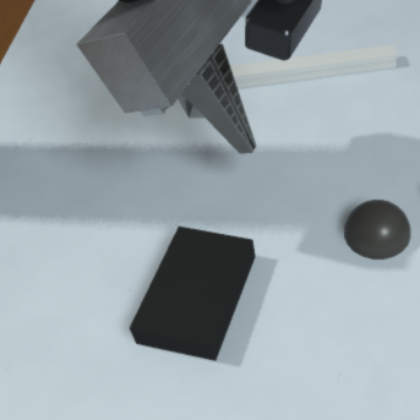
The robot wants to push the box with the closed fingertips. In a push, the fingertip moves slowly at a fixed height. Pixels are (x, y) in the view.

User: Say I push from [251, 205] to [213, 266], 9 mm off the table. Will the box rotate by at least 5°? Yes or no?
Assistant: No
